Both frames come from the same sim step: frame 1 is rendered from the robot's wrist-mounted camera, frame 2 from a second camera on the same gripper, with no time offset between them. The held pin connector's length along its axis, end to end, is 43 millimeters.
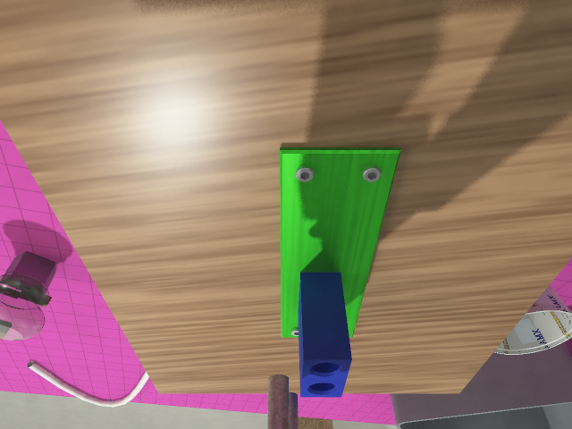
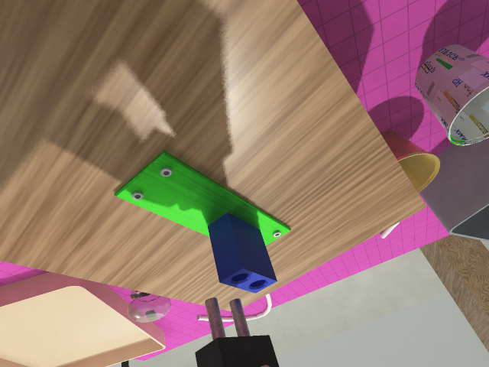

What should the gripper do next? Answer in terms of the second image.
Twist the held pin connector 12 deg clockwise, as seen from its rear end. Shift the held pin connector 11.8 mm right and 1.3 mm toward the camera. Then guide it straight in.
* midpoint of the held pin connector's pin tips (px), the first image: (283, 387)
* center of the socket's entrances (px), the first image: (324, 379)
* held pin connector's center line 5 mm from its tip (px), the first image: (283, 409)
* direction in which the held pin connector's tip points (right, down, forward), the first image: [0.00, -0.74, 0.67]
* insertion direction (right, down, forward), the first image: [0.00, -0.71, 0.70]
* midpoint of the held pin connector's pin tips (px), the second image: (223, 300)
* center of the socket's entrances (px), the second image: (249, 281)
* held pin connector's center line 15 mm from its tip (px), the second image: (232, 340)
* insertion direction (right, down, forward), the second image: [-0.24, -0.74, 0.63]
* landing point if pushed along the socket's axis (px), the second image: (221, 291)
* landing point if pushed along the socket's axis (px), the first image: (283, 371)
